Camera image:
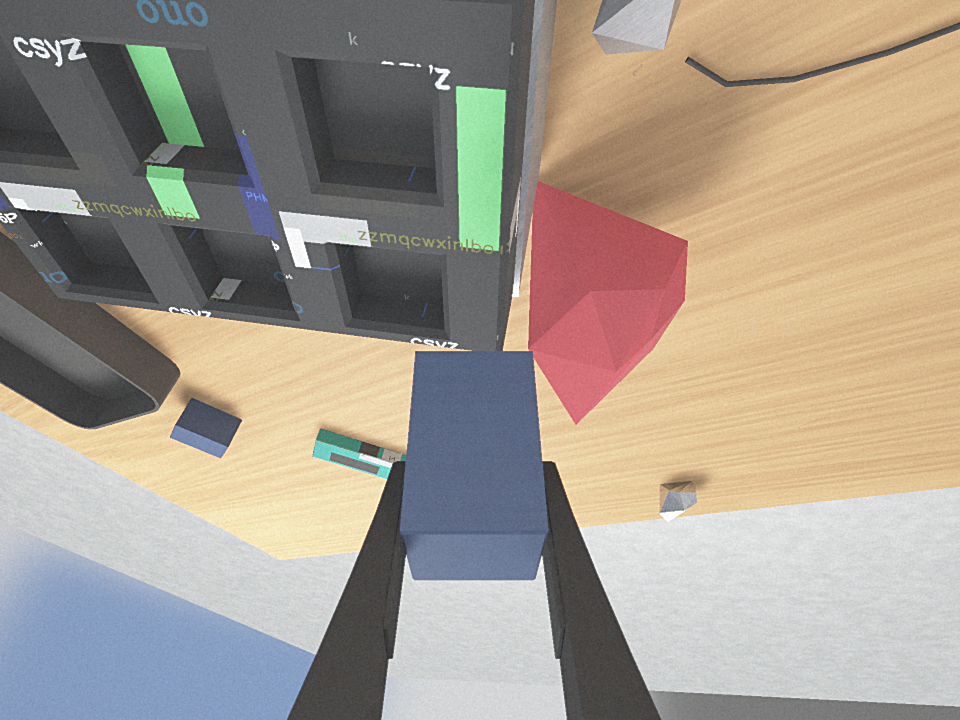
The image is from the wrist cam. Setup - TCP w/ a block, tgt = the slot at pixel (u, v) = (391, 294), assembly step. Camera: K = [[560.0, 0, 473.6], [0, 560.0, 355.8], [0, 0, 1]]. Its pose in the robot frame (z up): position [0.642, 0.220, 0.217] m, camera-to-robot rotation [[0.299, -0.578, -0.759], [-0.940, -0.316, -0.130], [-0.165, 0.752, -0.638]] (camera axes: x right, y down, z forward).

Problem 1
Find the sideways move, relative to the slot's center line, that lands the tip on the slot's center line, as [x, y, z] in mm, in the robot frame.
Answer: [-8.6, 26.1, 0.0]
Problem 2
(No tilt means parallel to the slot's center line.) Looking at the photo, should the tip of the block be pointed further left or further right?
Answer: It should be pointed further right.
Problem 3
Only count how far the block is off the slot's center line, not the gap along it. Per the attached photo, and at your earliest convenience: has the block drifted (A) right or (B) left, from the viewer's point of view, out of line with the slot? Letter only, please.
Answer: A
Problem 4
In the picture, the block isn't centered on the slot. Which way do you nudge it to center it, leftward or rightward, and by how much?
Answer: Leftward, 26.5 mm
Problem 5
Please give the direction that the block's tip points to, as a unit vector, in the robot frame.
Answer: [-0.03, 0.16, -0.99]
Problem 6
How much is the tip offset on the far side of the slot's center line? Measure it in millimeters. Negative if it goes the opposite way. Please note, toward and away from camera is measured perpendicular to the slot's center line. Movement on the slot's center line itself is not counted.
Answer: -7.1
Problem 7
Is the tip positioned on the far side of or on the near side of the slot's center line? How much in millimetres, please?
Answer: Near side, 7.1 mm
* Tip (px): x=474, y=384
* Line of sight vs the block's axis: 53.8 deg
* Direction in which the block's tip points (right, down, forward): [0.00, -0.78, 0.63]
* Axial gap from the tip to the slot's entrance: 27.0 mm
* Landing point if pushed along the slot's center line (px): x=490, y=304
